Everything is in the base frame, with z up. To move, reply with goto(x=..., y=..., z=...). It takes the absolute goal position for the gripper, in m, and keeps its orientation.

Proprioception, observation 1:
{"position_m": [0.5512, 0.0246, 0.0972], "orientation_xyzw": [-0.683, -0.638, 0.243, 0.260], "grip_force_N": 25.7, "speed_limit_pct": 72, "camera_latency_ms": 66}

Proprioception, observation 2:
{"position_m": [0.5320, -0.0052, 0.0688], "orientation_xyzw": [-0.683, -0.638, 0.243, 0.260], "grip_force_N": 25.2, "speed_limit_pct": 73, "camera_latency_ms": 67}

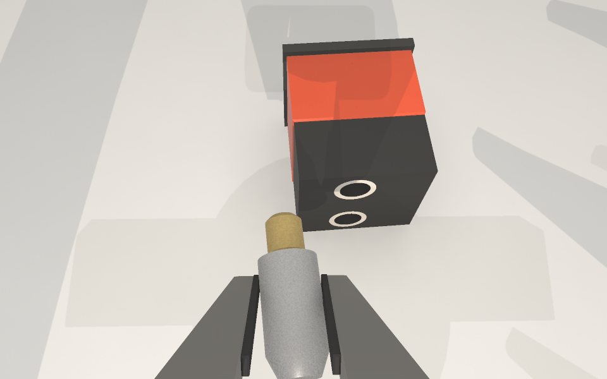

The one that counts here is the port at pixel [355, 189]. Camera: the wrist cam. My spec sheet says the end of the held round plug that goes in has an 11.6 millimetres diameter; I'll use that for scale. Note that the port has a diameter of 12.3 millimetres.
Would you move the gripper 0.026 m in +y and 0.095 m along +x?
goto(x=0.6270, y=0.0208, z=0.0688)
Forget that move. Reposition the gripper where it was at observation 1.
goto(x=0.5512, y=0.0246, z=0.0972)
